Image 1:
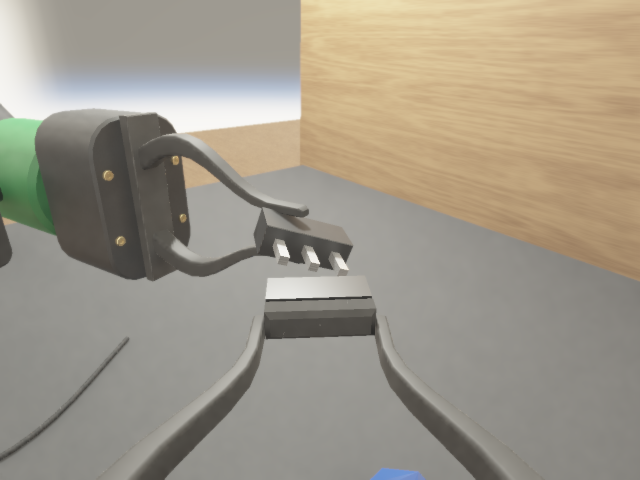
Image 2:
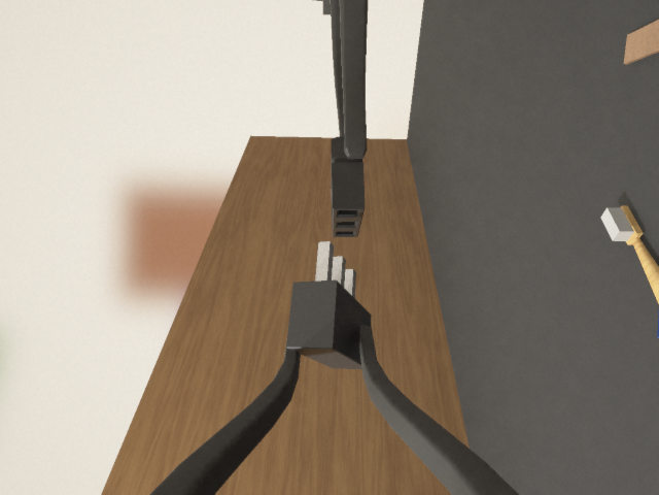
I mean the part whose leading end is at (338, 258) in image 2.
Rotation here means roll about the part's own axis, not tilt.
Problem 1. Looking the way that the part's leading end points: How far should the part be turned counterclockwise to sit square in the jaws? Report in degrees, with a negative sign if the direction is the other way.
-19
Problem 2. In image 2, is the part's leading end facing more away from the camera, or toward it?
Away
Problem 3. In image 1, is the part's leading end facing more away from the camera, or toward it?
Toward
